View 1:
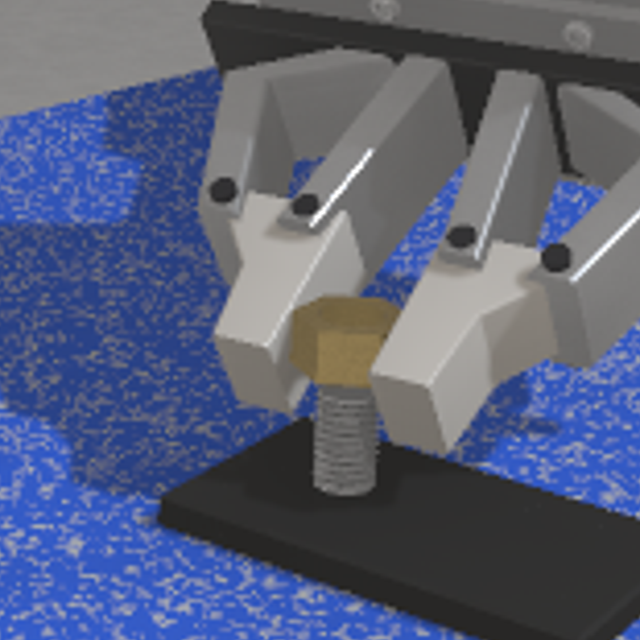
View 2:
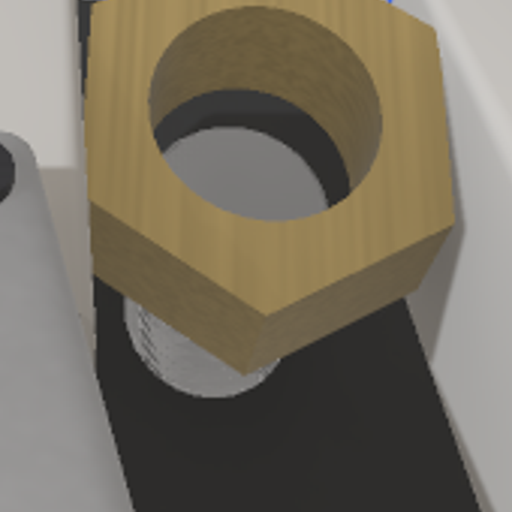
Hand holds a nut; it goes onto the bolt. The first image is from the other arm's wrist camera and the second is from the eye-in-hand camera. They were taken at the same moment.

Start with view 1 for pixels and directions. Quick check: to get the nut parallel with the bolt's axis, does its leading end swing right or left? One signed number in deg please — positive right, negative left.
0
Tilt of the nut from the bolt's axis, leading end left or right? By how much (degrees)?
0°
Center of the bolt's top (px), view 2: (236, 212)
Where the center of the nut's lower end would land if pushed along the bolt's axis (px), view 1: (348, 389)
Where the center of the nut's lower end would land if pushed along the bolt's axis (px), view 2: (236, 213)
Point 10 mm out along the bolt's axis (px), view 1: (351, 328)
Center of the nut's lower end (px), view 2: (244, 185)
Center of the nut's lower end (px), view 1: (349, 367)
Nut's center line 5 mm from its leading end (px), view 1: (351, 336)
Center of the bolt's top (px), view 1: (348, 389)
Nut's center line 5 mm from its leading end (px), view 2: (255, 141)
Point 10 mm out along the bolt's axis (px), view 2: (259, 127)
